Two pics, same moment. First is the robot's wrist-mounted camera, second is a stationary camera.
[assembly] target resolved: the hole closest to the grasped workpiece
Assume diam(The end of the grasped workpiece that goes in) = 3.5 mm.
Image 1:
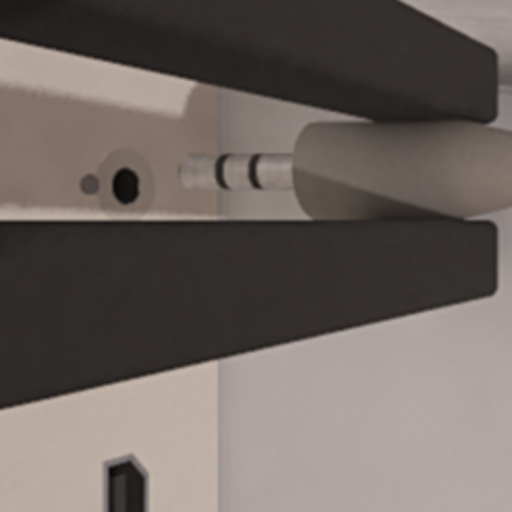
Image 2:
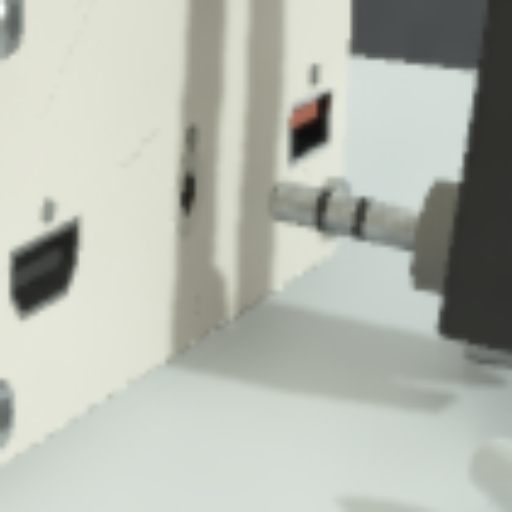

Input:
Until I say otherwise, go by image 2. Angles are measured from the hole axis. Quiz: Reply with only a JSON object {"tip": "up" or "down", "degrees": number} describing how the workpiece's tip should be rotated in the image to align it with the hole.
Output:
{"tip": "down", "degrees": 6}
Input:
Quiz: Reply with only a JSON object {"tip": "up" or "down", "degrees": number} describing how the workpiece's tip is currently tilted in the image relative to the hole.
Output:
{"tip": "up", "degrees": 6}
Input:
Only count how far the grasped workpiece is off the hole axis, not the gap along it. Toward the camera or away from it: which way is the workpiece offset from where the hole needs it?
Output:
Away
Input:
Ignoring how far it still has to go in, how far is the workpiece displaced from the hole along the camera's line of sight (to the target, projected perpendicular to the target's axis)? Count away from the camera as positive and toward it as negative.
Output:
+1.3 mm
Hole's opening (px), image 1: (125, 186)
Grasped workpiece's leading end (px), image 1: (186, 172)
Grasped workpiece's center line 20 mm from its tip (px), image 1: (375, 170)
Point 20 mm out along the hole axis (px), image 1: (297, 184)
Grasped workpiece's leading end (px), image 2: (274, 198)
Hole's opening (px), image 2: (187, 192)
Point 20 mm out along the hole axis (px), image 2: (410, 219)
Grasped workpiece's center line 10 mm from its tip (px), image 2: (384, 224)
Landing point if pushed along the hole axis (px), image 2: (192, 188)
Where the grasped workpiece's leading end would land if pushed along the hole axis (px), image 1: (125, 173)
